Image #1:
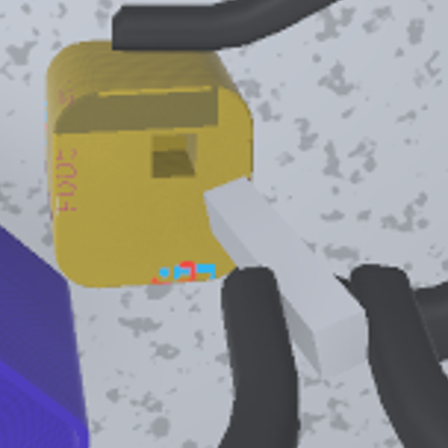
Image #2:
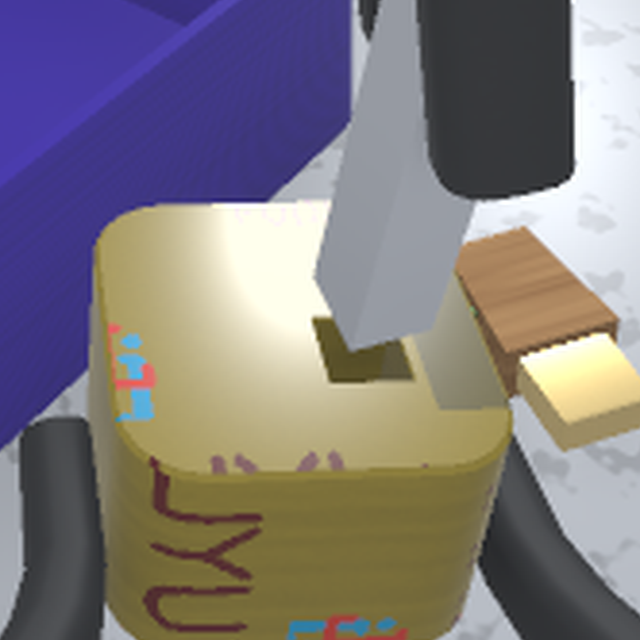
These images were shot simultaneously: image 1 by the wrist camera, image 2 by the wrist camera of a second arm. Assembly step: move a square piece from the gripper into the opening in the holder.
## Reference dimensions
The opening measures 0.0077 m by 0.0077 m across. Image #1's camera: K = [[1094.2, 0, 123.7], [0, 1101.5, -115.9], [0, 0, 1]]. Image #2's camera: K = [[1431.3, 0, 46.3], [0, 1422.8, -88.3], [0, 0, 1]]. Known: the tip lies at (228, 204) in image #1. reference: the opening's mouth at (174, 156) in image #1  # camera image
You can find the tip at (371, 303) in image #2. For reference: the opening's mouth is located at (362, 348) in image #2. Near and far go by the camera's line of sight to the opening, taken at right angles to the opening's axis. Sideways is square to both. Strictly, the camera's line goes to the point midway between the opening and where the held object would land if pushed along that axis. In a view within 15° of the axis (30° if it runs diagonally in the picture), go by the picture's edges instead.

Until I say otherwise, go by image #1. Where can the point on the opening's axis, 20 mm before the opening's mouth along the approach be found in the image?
(196, 215)
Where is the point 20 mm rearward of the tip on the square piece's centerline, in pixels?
(283, 271)
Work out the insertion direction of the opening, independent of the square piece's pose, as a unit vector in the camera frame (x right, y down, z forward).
[-0.12, -0.20, 0.97]
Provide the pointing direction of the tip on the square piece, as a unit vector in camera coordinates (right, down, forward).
[-0.30, -0.20, 0.93]
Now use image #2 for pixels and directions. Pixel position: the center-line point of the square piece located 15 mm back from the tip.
(404, 192)
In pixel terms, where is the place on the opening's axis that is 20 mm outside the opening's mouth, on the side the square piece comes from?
(392, 185)
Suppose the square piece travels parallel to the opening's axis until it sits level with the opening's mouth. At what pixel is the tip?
(352, 405)
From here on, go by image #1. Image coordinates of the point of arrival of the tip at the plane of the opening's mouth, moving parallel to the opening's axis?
(212, 168)
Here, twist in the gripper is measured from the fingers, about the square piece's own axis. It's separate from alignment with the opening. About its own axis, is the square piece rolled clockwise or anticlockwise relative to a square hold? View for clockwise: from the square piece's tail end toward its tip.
Anticlockwise
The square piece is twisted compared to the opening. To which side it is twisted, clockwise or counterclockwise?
Counterclockwise
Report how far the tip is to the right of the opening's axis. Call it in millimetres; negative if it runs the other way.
5.2
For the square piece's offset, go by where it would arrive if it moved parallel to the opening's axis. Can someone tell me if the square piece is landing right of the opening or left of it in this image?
It's landing right of it.
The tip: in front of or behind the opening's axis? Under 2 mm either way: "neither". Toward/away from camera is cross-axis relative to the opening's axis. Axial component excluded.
Behind
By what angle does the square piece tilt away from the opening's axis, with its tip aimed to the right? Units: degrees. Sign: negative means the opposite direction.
-9.5
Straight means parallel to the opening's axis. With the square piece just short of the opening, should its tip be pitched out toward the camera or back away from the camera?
Back away from the camera
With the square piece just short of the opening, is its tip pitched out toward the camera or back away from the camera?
Out toward the camera
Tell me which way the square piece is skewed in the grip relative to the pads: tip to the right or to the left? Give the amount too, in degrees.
15.5° left
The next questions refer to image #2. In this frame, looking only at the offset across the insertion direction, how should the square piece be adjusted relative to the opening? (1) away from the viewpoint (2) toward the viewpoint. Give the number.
1
